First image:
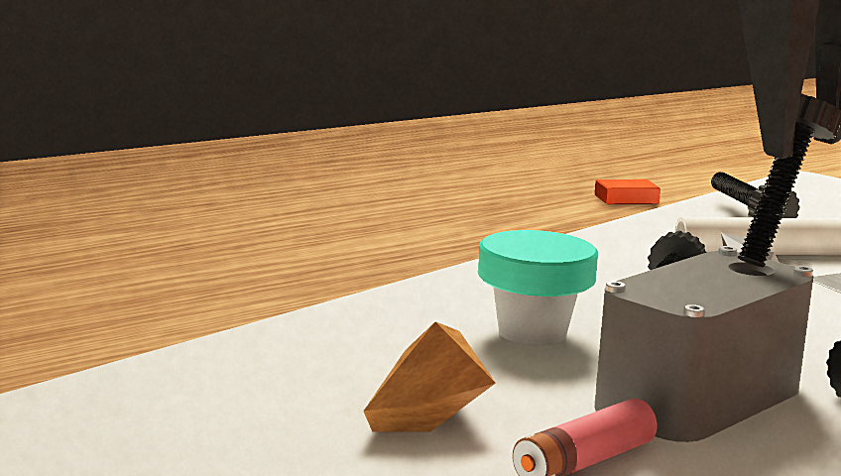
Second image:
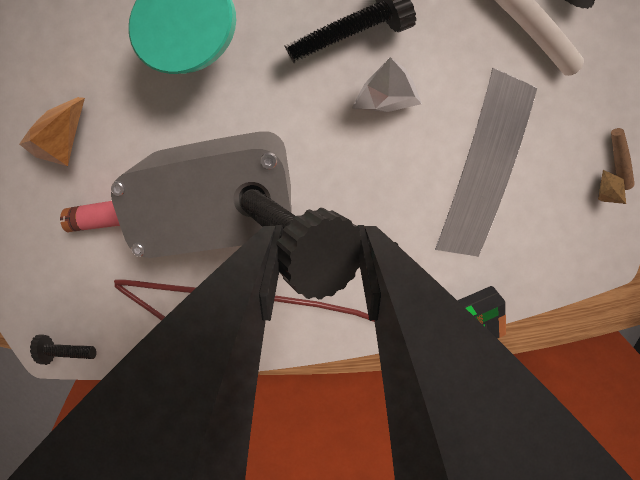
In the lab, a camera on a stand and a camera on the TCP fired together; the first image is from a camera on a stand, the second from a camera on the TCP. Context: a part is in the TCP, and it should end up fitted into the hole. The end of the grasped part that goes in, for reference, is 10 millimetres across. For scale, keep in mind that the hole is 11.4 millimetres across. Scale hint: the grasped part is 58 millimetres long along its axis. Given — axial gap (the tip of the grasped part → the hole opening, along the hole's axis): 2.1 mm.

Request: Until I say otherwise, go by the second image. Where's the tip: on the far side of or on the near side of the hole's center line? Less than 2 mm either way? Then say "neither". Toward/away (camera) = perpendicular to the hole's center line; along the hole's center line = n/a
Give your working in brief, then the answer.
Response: The second image: tip at (251, 200), hole at (252, 199)
The first image: tip at (750, 262), hole at (751, 268)
Let g be the gap along the axis, d the offset away from the second image's camera, and s the offset to the right in the second image
s ≈ -0.2 mm
In the second image it looks 0.3 mm out along the axis: 0.36 g + 0.93 d = 0.3
In the first image it looks 2.1 mm out along the axis: 0.96 g - 0.22 d + 0.16 s = 2.1
Solving: g = 2.1 mm, d = -0.5 mm
Answer: neither

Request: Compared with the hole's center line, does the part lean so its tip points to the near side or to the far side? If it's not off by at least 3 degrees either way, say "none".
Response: Far side

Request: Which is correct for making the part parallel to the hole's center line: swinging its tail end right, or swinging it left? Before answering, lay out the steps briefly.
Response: Tip at (251, 200)
50 mm back along its center line: (313, 248)
If it were straight, that would be at (234, 266)
The difference has a component of 73.1 px right
At about 3.61 px/mm, that's 73.1 / 3.61 = 20.2 mm
Its tail end leans asin(20.2 / 50) = 24° that way, so its tip points left
Answer: Left
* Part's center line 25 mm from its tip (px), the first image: (776, 193)
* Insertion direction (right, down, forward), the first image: [-0.05, 0.96, 0.28]
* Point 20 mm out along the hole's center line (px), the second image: (246, 219)
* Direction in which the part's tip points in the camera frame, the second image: [-0.51, -0.36, 0.78]
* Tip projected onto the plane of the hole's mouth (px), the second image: (251, 198)
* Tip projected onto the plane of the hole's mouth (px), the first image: (750, 268)

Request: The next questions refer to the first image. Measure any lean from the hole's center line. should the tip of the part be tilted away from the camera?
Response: yes

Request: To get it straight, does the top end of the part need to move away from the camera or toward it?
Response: Toward
